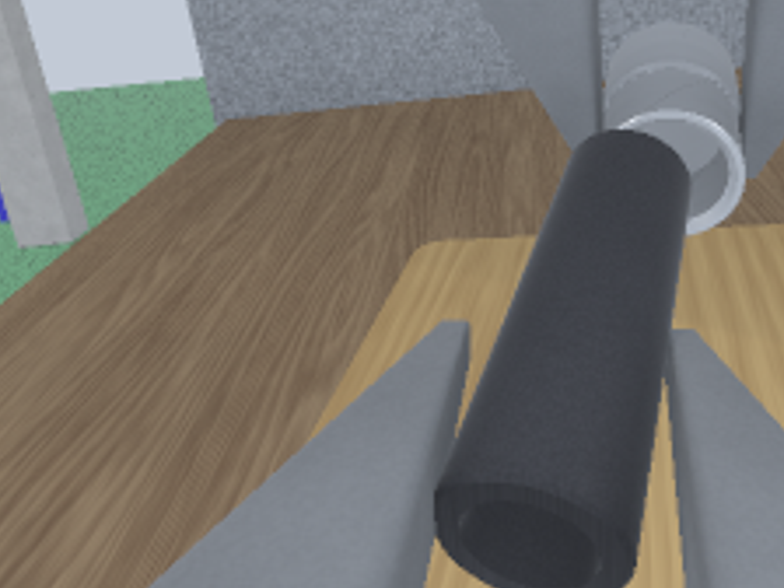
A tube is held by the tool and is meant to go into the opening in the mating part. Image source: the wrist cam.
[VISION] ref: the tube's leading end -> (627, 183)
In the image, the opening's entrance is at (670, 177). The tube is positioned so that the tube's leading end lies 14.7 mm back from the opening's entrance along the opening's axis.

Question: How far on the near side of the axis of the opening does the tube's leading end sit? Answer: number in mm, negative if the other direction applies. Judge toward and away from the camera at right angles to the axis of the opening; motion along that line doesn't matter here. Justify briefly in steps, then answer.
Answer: Tip at (627, 183), opening at (670, 177)
Gap along the axis ≈ 14.7 mm
Pushed straight in, it lands at (631, 146)
Its miss has a component of 29.2 px to the near side
Scale that way ≈ 4.07 px/mm
Offset = 29.2 / 4.07 = 7.2 mm
Answer: 7.2

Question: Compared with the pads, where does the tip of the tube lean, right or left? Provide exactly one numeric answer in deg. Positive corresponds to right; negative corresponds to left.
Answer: 11

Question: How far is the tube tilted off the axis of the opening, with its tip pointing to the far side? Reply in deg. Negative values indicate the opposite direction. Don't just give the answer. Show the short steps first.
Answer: If it were straight, the tube would be seen about 32° from end-on
It's seen about 37° from end-on
Its back end leans 37 - 32 = 5° to the far side, so its tip points to the near side
Answer: -5

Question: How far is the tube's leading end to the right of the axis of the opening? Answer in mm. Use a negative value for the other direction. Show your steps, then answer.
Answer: Tip at (627, 183), opening at (670, 177)
Gap along the axis ≈ 14.7 mm
Pushed straight in, it lands at (631, 146)
Its miss has a component of 40.1 px left
Scale that way ≈ 4.74 px/mm
Offset = 40.1 / 4.74 = 8.5 mm
Answer: -8.5

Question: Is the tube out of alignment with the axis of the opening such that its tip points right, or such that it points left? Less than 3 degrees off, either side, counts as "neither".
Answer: right
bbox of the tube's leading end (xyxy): [566, 129, 691, 233]
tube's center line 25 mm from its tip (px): (603, 271)
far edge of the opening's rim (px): (666, 225)
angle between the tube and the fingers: 13 degrees
